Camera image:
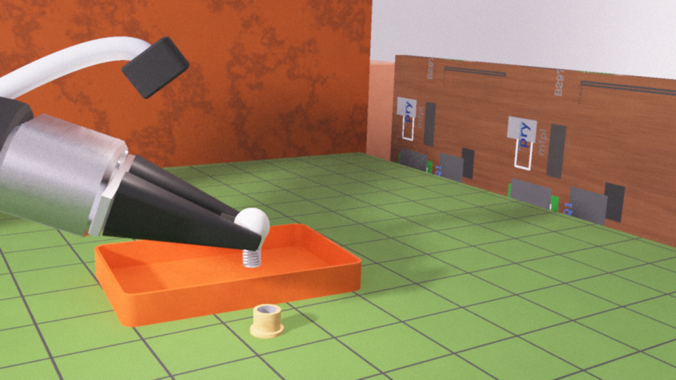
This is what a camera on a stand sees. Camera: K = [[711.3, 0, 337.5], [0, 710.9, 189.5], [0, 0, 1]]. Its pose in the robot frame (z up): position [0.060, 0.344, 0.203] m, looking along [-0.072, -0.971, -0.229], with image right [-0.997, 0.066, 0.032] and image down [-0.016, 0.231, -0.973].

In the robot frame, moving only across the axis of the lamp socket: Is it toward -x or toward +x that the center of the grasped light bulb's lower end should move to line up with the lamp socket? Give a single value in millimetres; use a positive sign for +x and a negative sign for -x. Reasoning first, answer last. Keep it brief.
Move to the right ≈ 10.2 mm, along [-1.00, -0.04, 0.00]
Move further from the camera ≈ 8.6 mm, along [0.04, -1.00, 0.00]
x: 10.2 × -1.0 + 8.6 × 0.04 = -9.9 mm
=> -9.9
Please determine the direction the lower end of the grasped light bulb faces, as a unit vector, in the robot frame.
[0.00, 0.03, -1.00]
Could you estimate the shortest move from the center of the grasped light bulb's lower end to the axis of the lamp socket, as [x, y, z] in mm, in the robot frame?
[-9.9, -8.9, 0.0]
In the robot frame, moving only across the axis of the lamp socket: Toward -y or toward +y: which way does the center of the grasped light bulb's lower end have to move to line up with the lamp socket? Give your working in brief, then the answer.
Move to the right ≈ 10.2 mm, along [-1.00, -0.04, 0.00]
Move further from the camera ≈ 8.6 mm, along [0.04, -1.00, 0.00]
y: 10.2 × -0.04 + 8.6 × -1.0 = -9.0 mm
=> -y
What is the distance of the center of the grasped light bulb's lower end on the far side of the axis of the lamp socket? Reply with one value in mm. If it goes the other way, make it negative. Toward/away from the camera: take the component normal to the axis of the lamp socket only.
-8.6
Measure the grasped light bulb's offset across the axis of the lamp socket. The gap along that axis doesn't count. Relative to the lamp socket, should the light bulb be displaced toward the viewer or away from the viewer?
Away from the viewer
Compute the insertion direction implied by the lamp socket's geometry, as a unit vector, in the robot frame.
[0.00, 0.00, -1.00]
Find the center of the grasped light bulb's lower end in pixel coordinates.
[251, 265]
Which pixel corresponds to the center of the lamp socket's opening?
[267, 309]
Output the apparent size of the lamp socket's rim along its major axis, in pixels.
20
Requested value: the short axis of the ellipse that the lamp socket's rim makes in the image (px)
8
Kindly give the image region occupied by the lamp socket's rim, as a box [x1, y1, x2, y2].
[257, 305, 277, 313]
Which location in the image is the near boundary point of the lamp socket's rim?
[267, 313]
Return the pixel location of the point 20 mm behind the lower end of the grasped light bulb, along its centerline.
[251, 234]
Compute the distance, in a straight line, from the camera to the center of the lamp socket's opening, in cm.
48.2 cm
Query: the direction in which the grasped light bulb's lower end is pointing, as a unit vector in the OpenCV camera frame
[-0.03, 0.98, 0.20]
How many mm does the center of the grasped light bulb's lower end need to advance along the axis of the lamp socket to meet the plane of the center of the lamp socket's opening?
34.1 mm
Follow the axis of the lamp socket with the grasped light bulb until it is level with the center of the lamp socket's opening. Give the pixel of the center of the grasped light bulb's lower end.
[251, 314]
